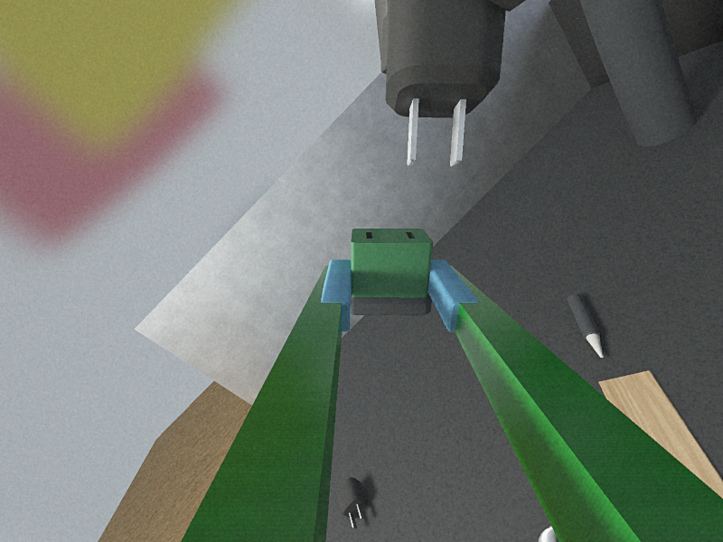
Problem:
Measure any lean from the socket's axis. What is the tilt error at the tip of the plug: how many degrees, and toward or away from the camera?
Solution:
16° toward the camera
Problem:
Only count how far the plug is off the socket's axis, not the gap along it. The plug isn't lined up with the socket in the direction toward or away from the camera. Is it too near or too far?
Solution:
Too far
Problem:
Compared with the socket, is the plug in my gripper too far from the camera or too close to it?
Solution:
It's too far from the camera.
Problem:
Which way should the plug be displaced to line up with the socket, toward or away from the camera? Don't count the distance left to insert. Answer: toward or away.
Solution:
toward
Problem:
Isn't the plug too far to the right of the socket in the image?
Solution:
Yes
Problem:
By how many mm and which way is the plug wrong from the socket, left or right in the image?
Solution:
11.3 mm right
